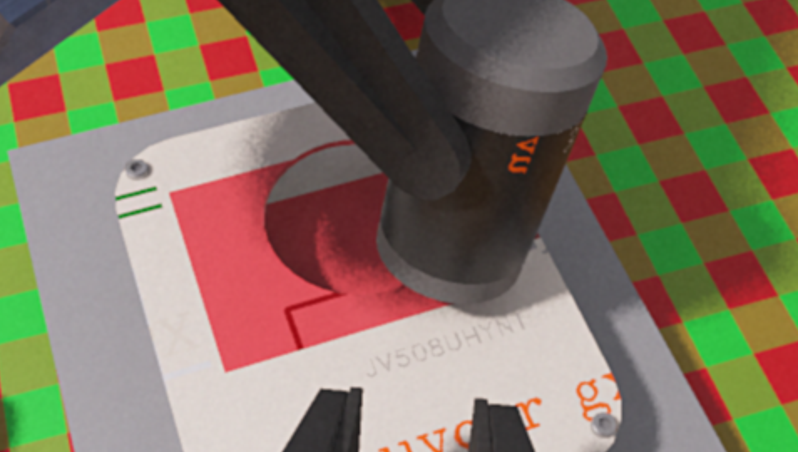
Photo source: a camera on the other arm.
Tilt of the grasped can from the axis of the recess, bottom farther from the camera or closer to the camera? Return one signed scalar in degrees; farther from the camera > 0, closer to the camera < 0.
-14
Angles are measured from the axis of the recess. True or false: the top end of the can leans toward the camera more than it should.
False
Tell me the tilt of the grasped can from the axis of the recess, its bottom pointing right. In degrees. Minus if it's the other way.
-6
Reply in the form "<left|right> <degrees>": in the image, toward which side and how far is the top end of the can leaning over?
right 6
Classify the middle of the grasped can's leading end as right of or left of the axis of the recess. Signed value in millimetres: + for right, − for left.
16.6
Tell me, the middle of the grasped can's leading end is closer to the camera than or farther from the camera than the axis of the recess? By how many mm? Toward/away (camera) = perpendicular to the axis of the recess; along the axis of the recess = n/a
closer, 9.2 mm
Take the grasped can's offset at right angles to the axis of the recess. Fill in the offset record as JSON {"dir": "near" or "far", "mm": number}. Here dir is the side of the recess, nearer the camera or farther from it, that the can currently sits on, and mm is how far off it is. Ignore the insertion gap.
{"dir": "near", "mm": 9.2}
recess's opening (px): (357, 213)
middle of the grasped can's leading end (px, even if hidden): (447, 256)
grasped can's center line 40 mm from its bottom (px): (512, 49)
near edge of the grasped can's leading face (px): (446, 301)
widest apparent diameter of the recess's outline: 187 px
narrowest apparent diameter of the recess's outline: 154 px
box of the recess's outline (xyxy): [263, 139, 450, 294]
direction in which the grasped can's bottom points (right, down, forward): [-0.16, 0.62, 0.77]
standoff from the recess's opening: 2.9 mm
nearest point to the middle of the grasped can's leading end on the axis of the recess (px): (357, 204)
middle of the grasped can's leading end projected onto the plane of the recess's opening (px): (445, 265)
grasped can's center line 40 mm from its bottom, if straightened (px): (478, 92)
